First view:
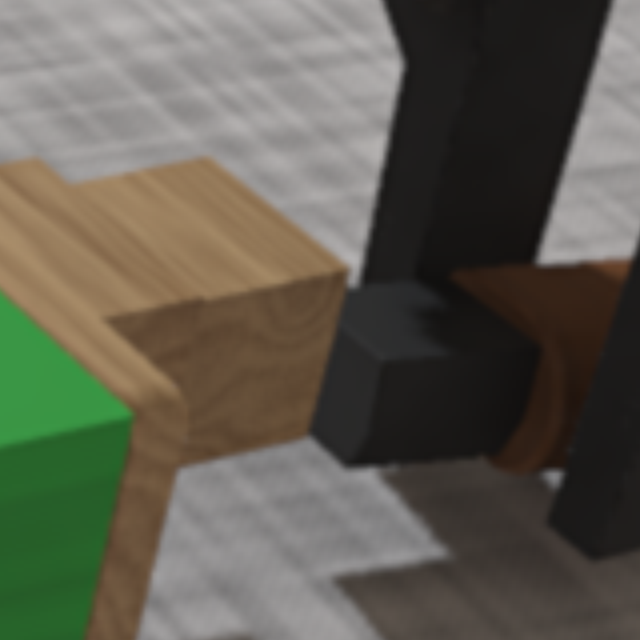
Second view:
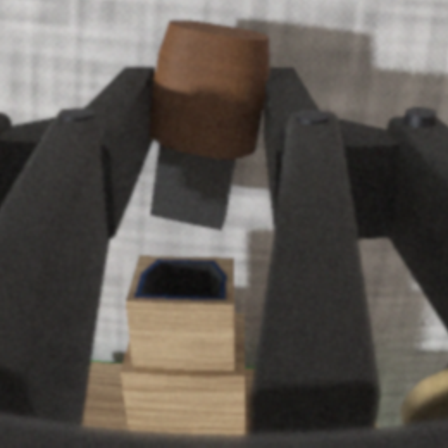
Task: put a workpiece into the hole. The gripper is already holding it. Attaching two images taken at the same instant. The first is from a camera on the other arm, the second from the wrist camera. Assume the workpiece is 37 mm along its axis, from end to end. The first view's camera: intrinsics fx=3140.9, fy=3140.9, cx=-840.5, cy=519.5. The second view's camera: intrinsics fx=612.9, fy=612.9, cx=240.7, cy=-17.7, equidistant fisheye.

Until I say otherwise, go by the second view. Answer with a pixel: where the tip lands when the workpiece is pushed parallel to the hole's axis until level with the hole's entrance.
[192, 251]
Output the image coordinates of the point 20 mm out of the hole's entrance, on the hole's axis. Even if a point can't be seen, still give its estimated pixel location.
[178, 185]
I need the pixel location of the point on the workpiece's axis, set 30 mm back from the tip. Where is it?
[213, 67]
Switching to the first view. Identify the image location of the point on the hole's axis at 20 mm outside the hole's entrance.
[452, 253]
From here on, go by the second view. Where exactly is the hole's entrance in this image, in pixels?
[182, 278]
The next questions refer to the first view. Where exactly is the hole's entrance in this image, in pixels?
[256, 296]
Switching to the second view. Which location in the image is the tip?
[191, 212]
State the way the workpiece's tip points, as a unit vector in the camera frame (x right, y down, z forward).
[-0.15, 0.99, 0.06]
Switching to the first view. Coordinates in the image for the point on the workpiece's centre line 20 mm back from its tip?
[535, 367]
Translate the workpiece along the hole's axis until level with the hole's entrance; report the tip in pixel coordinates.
[238, 406]
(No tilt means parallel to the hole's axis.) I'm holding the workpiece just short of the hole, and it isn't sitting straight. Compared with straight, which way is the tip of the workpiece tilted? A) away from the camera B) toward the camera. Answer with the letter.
A
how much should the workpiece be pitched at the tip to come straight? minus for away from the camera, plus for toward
+6°
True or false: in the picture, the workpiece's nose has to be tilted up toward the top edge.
False
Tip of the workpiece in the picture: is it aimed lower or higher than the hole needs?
higher
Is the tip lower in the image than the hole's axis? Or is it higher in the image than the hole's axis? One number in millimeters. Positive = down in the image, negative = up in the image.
8.8
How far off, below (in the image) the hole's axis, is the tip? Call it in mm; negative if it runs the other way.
8.8
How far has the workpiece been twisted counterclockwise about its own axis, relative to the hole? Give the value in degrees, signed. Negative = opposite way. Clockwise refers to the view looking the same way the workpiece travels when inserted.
-7
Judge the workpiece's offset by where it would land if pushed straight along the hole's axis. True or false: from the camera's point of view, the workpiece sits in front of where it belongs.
False
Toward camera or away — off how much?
5.9 mm away from the camera.
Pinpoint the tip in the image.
[328, 385]
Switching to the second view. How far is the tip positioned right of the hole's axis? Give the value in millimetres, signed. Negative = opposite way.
2.1
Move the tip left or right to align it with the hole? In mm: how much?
Left, 2.1 mm
